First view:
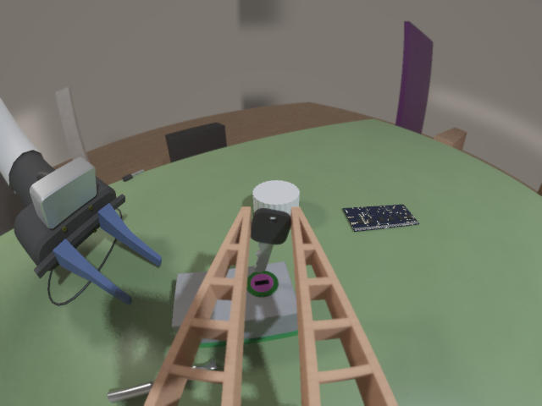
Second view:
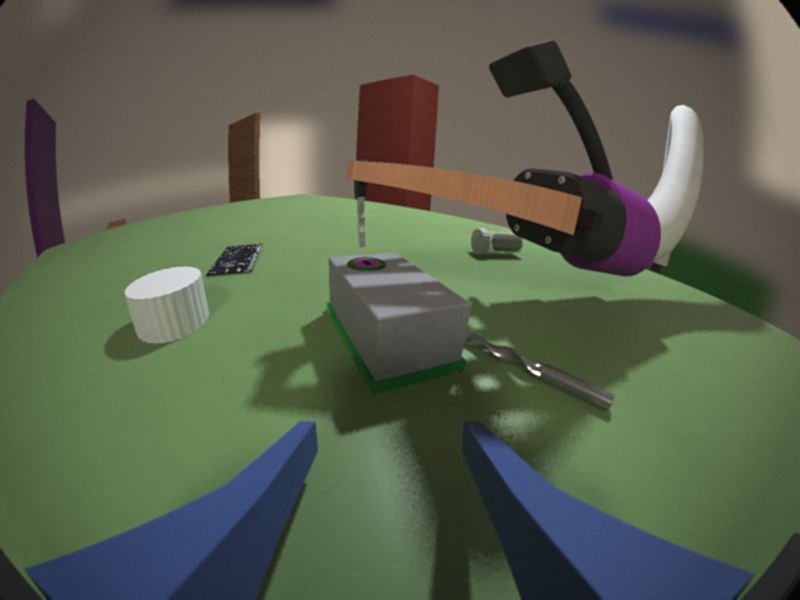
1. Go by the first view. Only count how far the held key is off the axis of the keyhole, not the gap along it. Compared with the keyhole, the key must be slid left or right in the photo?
Right
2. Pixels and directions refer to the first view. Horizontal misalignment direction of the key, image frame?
left
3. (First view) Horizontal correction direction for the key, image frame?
right
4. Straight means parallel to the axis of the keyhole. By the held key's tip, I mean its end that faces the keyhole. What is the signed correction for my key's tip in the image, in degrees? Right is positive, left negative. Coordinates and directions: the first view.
14°
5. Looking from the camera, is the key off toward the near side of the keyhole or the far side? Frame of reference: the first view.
Far side
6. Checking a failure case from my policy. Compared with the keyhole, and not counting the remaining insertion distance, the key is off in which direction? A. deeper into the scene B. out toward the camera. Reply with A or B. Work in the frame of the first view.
A
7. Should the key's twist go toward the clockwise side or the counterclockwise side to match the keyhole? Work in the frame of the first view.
counterclockwise
